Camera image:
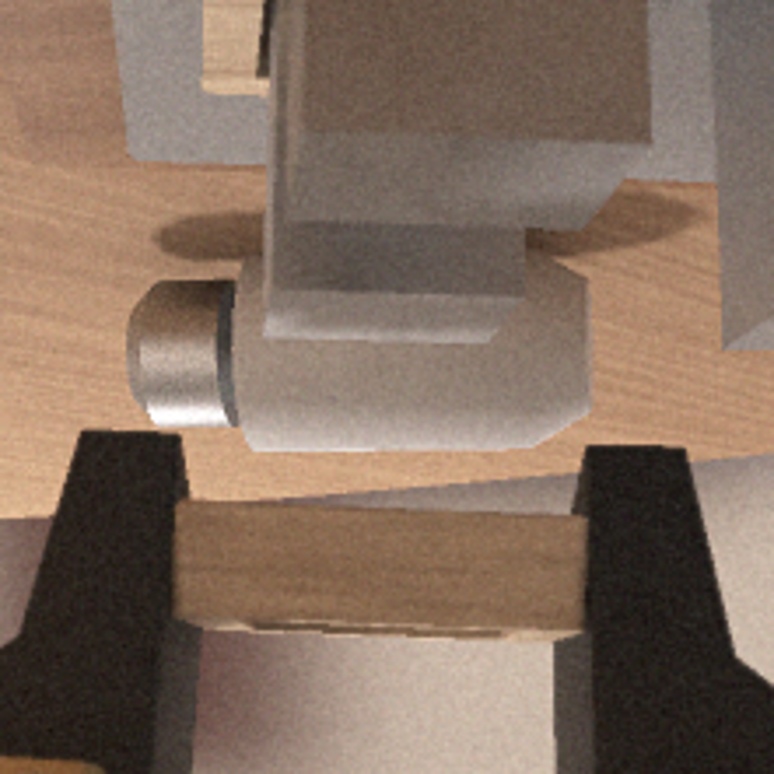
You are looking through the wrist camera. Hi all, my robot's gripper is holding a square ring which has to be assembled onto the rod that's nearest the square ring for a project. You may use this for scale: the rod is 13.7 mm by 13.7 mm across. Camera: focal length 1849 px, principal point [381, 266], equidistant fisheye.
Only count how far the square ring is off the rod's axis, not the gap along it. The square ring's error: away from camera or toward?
Away from the camera.

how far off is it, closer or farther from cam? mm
farther, 5 mm

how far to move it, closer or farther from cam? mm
closer, 5 mm

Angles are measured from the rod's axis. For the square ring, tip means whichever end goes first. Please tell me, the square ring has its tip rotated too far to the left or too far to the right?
Too far to the right.

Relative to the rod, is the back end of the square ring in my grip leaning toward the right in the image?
No
